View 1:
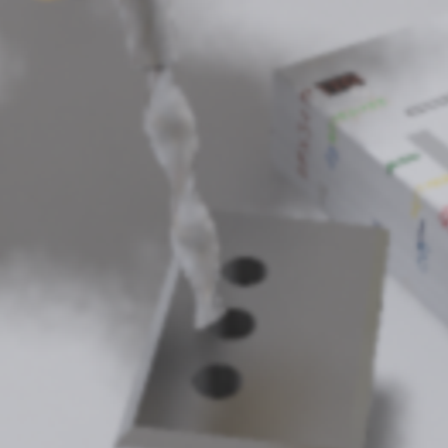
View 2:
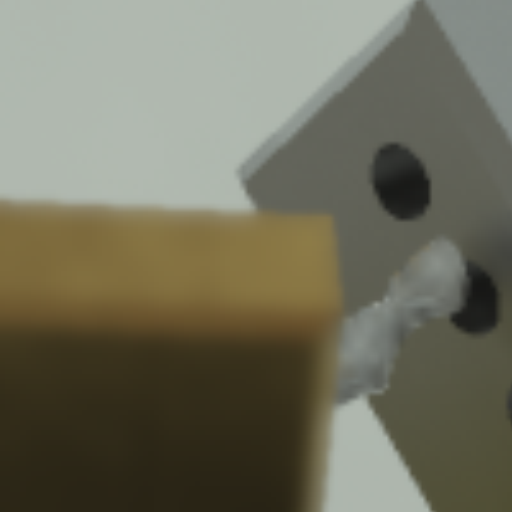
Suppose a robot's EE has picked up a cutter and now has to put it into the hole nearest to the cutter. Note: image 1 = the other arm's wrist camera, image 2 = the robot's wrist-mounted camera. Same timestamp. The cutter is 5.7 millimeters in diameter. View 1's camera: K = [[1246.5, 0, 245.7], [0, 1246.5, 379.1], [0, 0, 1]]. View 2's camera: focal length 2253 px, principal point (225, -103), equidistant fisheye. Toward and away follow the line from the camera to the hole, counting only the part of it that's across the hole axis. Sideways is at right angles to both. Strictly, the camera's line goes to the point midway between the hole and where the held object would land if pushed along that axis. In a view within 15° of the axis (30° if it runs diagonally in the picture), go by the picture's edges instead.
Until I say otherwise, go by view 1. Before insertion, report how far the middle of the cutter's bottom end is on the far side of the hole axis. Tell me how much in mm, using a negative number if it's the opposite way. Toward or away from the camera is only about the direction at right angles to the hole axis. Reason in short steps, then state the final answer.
View 1: leading end at (209, 317), hole at (231, 323)
View 2: leading end at (450, 270), hole at (469, 297)
Let g be the gap along the axis, d the offset away from view 1's camera, and s the offset to the right in view 1
s ≈ -2.8 mm
In view 1 it looks 0.8 mm out along the axis: 0.74 g + 0.67 d + 0.01 s = 0.8
In view 2 it looks -2.5 mm across the axis (down is positive): 0.94 d + 0.33 s = -2.5
Solving: g = 2.6 mm, d = -1.7 mm
Answer: -1.7
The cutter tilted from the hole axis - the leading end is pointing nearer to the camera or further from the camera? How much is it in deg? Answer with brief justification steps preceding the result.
If it were straight, the cutter would be seen about 48° from end-on
It's seen about 64° from end-on
Its rear end leans 64 - 48 = 16° further from the camera, so its leading end points nearer to the camera
Answer: nearer, 16°
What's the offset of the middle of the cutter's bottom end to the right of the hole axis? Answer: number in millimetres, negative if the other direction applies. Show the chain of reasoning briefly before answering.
Leading end at (209, 317), hole at (231, 323)
Gap along the axis ≈ 2.6 mm
Pushed straight in, it lands at (210, 332)
Its miss has a component of 21.9 px to the left
Scale that way ≈ 7.81 px/mm
Offset = 21.9 / 7.81 = 2.8 mm
Answer: -2.8
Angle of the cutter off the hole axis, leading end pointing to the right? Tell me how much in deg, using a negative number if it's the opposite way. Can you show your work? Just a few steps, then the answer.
Leading end at (209, 317)
30 mm back along its center line: (161, 85)
If it were straight, that would be at (205, 111)
The difference has a component of 45.0 px to the left
At about 8.94 px/mm, that's 45.0 / 8.94 = 5.0 mm
Its rear end leans asin(5.0 / 30) = 10° that way, so its leading end points to the right
Answer: 10
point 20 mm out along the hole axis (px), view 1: (231, 196)
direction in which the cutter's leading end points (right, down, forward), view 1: [0.17, 0.86, 0.48]
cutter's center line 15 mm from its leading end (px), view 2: (367, 350)
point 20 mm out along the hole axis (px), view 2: (286, 380)
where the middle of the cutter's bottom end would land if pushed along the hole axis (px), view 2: (473, 260)
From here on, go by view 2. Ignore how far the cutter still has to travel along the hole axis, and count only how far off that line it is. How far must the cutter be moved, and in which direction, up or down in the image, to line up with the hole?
2.5 mm down
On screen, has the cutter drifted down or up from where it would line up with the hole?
Up
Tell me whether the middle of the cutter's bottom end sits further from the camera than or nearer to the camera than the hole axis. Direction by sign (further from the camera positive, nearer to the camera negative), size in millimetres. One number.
-2.1
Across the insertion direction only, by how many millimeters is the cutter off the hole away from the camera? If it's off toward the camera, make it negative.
-2.1 mm
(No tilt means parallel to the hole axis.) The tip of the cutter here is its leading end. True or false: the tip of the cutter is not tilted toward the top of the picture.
False
